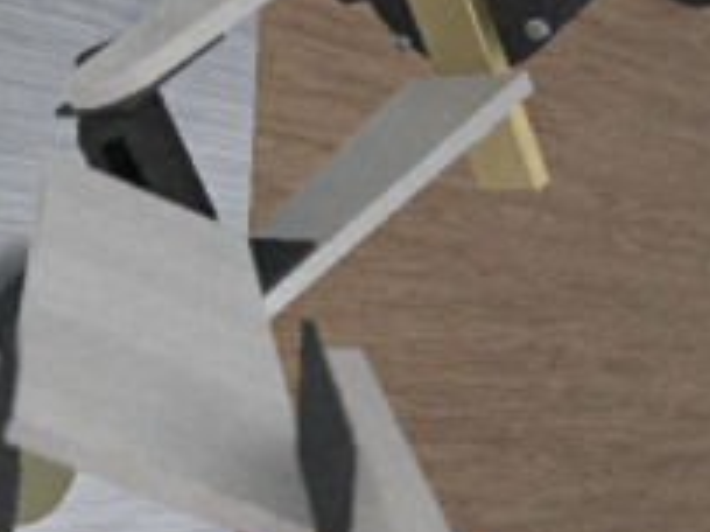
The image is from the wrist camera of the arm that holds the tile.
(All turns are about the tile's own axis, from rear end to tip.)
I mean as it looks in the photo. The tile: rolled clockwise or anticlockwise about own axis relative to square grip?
clockwise
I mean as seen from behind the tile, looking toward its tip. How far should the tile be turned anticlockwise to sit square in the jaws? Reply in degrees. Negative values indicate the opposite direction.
+25
